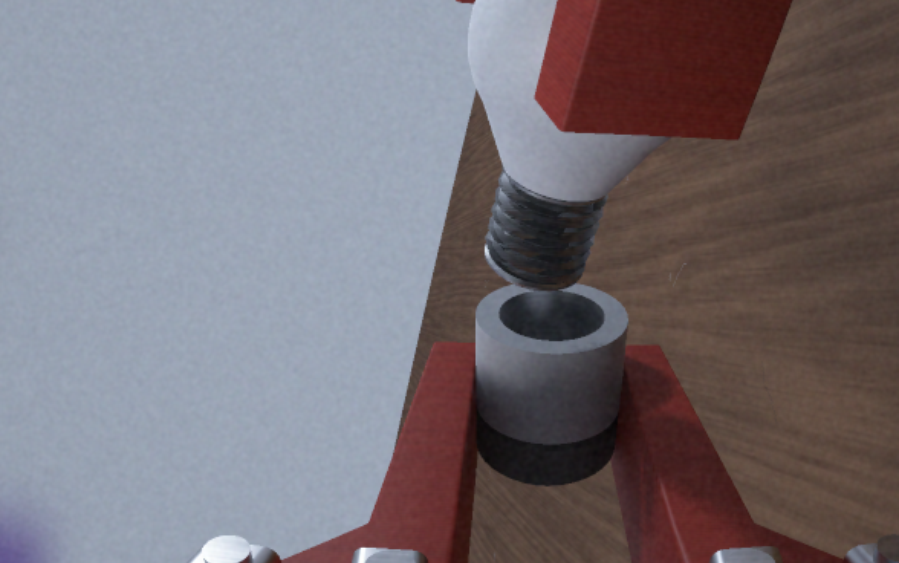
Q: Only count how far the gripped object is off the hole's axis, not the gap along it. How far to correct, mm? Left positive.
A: -2.8 mm
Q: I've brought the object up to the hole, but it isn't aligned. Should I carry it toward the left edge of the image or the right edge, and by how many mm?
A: The right edge, 2.8 mm
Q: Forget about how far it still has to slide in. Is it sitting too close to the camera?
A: Yes
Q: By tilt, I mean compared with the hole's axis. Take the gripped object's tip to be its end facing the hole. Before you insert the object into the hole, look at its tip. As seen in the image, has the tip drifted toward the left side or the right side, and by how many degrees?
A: The left side, 11 degrees
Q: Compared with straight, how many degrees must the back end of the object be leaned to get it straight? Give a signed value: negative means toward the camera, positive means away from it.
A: +10°
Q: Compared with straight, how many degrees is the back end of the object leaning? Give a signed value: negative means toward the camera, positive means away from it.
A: -10°
